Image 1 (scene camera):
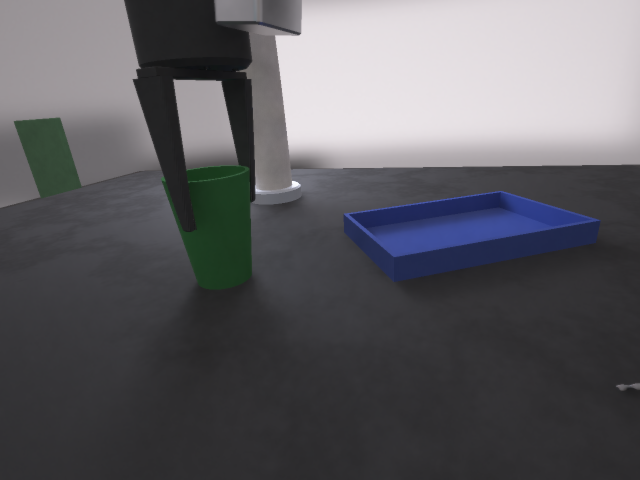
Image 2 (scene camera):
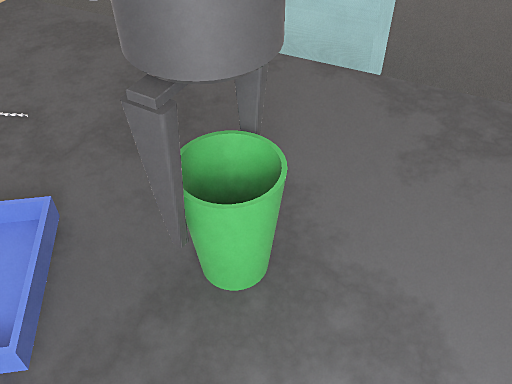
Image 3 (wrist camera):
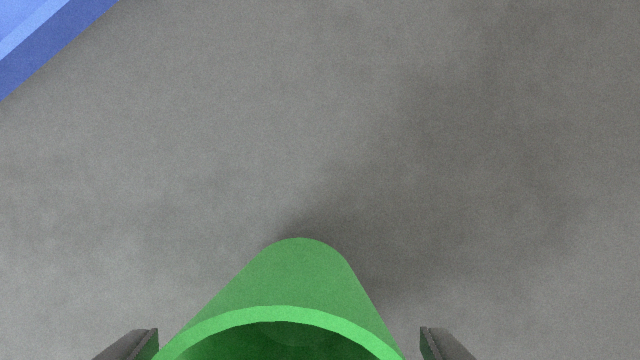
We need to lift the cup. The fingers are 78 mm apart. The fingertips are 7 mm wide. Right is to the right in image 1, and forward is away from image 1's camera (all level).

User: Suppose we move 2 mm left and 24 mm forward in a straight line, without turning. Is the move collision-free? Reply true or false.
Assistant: false
